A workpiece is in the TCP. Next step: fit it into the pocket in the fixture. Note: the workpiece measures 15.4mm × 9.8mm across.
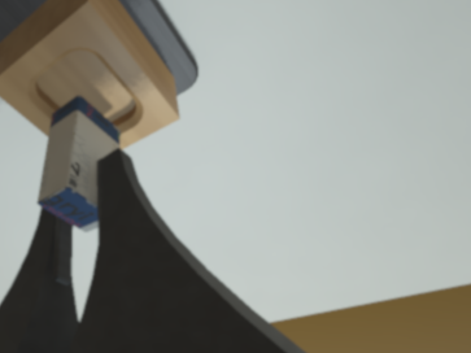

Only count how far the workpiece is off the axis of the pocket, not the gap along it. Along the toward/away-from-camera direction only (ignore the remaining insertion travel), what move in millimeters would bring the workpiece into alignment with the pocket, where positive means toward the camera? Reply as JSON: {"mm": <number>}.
{"mm": 6}
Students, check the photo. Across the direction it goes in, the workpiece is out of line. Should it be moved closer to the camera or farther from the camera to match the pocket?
Closer
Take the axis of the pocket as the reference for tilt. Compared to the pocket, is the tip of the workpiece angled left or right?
Right.
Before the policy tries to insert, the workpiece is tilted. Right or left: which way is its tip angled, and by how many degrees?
Right, 3 degrees
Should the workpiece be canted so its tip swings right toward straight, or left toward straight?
Left
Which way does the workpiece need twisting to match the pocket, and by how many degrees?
Clockwise, 4°
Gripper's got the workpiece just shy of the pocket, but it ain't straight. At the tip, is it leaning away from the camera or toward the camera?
Toward
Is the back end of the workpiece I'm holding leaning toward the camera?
No.
